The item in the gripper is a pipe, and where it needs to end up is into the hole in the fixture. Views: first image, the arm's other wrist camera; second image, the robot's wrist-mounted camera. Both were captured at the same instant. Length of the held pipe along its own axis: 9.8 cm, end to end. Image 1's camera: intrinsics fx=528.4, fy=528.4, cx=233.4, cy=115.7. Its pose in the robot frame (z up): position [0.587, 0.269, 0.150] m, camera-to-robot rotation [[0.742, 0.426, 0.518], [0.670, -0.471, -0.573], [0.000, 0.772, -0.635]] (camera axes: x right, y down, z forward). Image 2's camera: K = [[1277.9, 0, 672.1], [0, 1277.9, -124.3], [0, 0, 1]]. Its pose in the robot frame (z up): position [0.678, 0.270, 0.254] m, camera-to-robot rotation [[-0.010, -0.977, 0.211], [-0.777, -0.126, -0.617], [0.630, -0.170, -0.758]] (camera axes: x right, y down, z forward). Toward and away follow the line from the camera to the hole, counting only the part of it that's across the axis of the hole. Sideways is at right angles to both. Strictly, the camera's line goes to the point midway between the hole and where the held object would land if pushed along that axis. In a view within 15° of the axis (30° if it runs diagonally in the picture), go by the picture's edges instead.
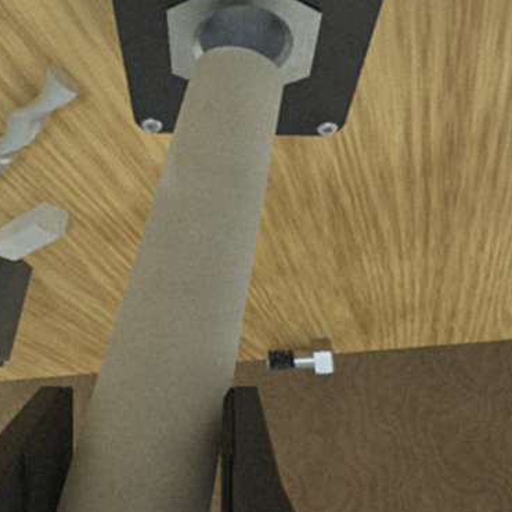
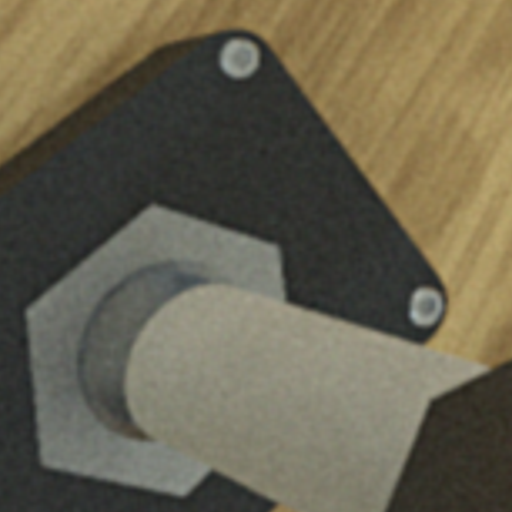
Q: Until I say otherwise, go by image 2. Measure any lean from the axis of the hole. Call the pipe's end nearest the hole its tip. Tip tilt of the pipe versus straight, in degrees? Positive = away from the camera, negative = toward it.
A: -11°

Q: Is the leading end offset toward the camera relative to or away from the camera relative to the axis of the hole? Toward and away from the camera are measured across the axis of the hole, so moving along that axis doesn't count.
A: away

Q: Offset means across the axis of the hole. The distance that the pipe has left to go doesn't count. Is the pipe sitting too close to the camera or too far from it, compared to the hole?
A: Too far

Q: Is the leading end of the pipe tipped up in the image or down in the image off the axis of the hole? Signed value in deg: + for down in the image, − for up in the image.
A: -2

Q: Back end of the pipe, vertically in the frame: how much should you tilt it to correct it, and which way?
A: 2°, up
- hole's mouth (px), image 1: (242, 45)
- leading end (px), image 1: (237, 78)
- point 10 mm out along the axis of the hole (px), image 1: (243, 73)
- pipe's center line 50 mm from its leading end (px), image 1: (189, 283)
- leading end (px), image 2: (200, 363)
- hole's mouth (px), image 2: (168, 348)
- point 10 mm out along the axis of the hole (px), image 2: (191, 356)
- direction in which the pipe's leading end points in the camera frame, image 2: [-0.75, 0.05, 0.66]
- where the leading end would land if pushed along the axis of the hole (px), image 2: (173, 354)
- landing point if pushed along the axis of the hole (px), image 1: (237, 45)

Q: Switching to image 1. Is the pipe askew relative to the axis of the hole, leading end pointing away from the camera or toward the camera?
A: toward

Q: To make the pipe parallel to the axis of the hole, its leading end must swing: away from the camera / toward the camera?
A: away

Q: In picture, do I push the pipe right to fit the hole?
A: Yes

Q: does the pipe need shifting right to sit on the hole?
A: yes
